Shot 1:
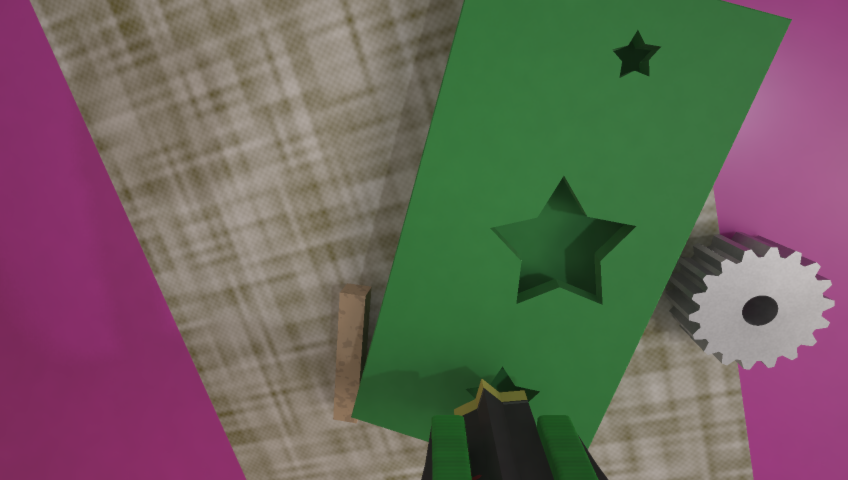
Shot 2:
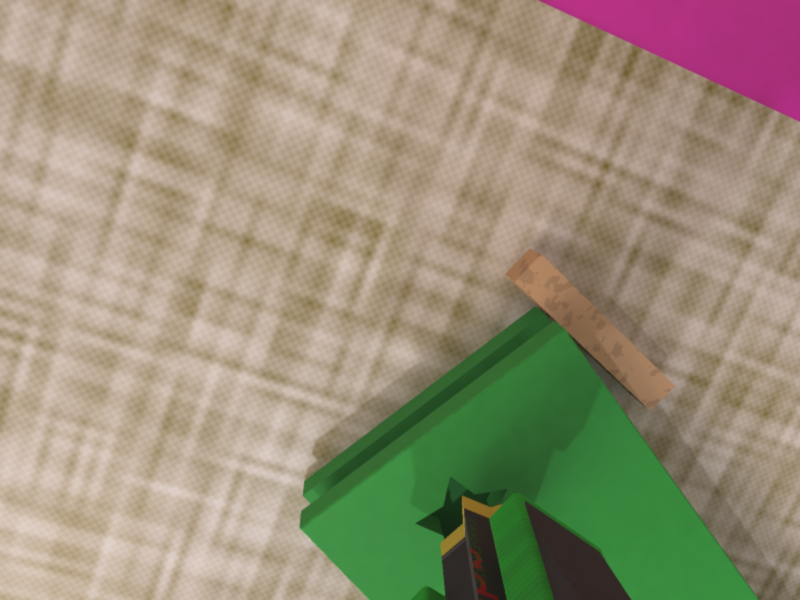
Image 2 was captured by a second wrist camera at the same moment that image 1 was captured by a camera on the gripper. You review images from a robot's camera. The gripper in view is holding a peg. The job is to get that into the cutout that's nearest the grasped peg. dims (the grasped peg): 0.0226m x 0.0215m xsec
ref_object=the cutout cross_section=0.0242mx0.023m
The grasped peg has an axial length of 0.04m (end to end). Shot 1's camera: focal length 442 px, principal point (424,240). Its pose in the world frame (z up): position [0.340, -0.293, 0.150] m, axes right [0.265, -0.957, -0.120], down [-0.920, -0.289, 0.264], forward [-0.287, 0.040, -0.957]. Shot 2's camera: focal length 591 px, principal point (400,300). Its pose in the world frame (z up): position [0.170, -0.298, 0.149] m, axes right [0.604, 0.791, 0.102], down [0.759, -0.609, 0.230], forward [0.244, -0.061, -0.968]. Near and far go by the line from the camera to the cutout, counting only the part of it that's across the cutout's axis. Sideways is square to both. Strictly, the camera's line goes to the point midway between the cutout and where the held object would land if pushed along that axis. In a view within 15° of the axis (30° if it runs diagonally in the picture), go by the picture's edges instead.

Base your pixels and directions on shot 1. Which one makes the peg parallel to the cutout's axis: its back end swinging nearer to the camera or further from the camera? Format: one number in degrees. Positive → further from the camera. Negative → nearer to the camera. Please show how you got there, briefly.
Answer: Leading end at (491,406)
20 mm back along its center line: (502,455)
If it were straight, that would be at (493,453)
The difference has a component of 3.0 px further from the camera
At about 3.1 px/mm, that's 3.0 / 3.1 = 1.0 mm
Its back end leans asin(1.0 / 20) = 3° that way, so its leading end points nearer to the camera
So: -3

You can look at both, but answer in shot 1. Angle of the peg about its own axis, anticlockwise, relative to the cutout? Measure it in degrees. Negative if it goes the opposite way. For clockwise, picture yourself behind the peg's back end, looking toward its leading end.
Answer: 15

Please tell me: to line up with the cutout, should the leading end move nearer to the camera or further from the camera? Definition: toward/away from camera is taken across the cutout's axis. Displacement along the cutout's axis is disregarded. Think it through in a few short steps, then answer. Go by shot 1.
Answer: Shot 1: leading end at (491,406), cutout at (502,400)
Shot 2: leading end at (488,527), cutout at (466,519)
Let g be the gap along the axis, d the offset away from shot 1's camera, and s the offset to the right in shot 1
s ≈ -3.6 mm
In shot 1 it looks 1.7 mm out along the axis: 0.58 g + 0.82 d + 0.02 s = 1.7
In shot 2 it looks 3.5 mm out along the axis: 0.58 g - 0.63 d + 0.52 s = 3.5
Solving: g = 6.6 mm, d = -2.5 mm
So: further

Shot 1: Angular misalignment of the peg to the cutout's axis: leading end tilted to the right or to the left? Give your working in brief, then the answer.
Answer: Leading end at (491,406)
20 mm back along its center line: (502,455)
If it were straight, that would be at (493,453)
The difference has a component of 8.7 px to the right
At about 3.73 px/mm, that's 8.7 / 3.73 = 2.3 mm
Its back end leans asin(2.3 / 20) = 7° that way, so its leading end points to the left
So: left
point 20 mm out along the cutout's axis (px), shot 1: (505,443)
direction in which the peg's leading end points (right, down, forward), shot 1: [0.00, -0.30, 0.95]
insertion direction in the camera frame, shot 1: [0.12, -0.26, 0.96]
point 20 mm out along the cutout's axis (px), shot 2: (485,574)
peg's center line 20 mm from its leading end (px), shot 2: (502,593)
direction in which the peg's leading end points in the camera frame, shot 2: [0.00, -0.30, 0.95]
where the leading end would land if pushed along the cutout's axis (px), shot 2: (481,511)
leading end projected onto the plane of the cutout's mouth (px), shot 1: (490,394)

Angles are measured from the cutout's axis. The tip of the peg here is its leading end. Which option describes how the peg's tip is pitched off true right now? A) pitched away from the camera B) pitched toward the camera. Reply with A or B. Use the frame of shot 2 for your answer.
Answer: B

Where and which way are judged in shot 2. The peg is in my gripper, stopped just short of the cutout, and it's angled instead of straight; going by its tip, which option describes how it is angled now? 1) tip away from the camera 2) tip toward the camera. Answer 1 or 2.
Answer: 2
